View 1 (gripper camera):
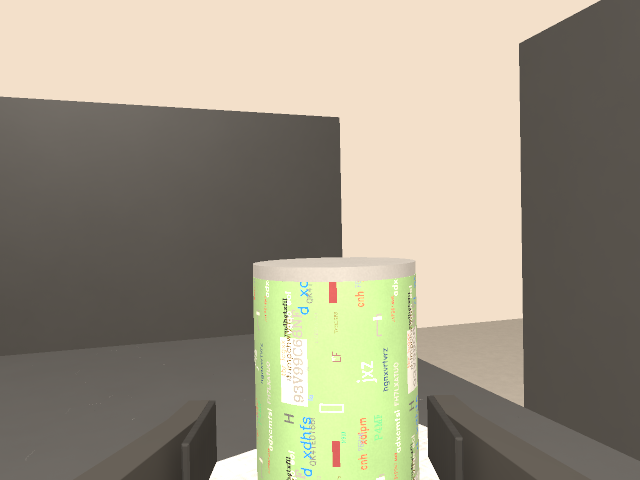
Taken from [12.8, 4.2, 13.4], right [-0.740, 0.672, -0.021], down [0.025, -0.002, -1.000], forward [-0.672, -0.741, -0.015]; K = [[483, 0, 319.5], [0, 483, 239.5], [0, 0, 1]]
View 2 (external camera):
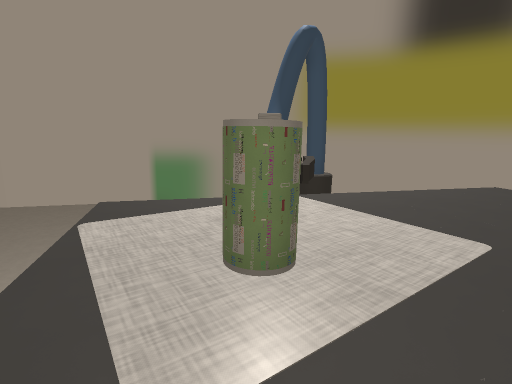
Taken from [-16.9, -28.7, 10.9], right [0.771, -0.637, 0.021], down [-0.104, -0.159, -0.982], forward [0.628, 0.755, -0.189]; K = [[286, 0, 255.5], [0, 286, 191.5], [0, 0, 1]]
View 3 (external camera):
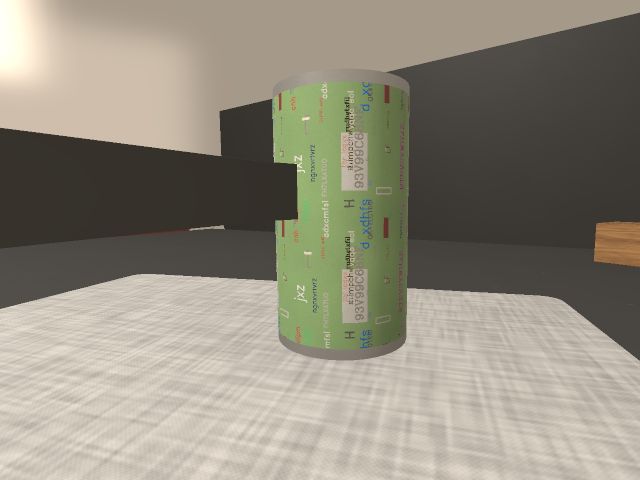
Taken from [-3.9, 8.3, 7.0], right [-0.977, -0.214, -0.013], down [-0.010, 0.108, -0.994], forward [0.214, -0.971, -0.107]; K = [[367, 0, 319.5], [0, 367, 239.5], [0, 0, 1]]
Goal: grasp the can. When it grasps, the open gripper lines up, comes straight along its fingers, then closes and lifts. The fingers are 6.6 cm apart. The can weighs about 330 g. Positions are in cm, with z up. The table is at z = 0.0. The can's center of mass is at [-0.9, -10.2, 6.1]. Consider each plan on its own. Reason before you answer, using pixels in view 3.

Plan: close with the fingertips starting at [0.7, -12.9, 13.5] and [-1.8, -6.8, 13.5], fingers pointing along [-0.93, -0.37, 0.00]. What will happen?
Open fingertips: [319, 83] and [347, 31]
Their height above the table: 13.5 cm
Way in: clear.
Between the pads: nothing. They close 0.4 cm to the side of it.
Answer: The fingers miss it, and close on air.

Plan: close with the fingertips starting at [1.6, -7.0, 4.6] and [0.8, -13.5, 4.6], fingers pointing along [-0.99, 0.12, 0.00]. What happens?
Open fingertips: [272, 254] and [321, 238]
Their height above the table: 4.6 cm
Way in: clear.
The fingers overlap it by 1.2 cm from their tips.
They meet a corner or a slope.
That's too steep for friction to hold.
Answer: It slips out as the fingers close.
